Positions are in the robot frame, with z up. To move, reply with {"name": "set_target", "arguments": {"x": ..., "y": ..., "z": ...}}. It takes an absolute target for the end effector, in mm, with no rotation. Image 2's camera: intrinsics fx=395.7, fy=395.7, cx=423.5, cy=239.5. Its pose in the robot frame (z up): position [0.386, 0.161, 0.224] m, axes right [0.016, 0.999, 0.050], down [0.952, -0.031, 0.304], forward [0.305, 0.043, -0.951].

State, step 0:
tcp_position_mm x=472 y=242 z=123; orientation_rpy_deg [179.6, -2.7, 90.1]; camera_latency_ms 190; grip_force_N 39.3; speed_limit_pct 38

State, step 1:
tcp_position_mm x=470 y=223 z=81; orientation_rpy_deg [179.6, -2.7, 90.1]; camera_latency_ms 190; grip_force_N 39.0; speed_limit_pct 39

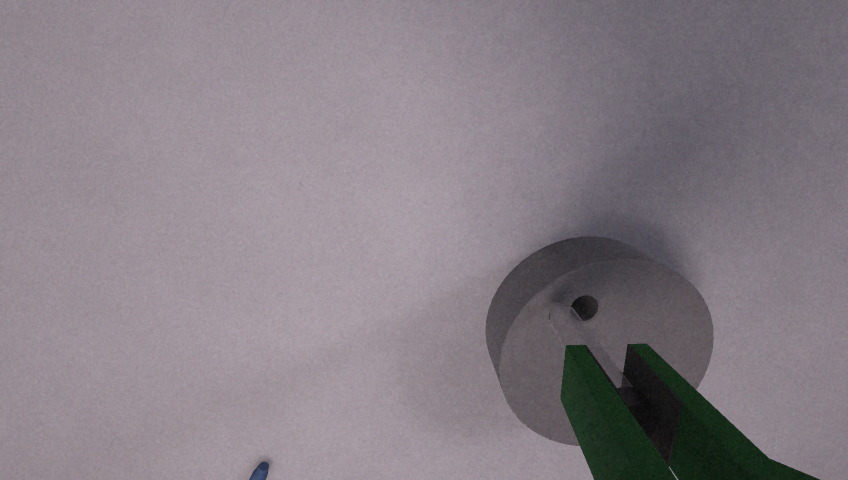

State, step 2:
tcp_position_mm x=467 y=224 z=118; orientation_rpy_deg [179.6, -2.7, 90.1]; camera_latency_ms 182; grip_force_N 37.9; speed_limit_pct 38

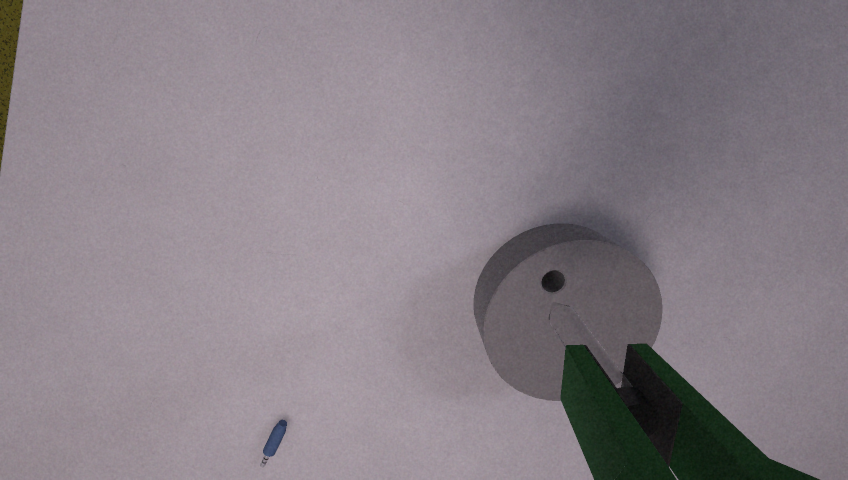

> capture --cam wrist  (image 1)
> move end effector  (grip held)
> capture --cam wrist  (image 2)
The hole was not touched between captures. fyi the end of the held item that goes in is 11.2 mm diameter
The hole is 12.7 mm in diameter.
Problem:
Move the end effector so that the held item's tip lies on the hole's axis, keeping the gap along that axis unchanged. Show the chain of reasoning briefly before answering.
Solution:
Now at x=467 y=224 z=118
Move by x=7 y=15 z=0
x: 467 + 7 = 474
y: 224 + 15 = 239
z: 118 + 0 = 118
=> {"name": "set_target", "arguments": {"x": 474, "y": 239, "z": 118}}
